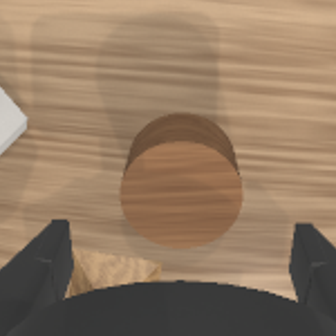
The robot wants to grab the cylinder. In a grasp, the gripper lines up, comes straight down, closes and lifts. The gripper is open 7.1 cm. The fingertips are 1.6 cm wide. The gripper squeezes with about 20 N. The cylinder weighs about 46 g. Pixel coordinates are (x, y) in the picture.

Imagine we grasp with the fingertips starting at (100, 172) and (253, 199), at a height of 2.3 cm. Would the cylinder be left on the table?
No.
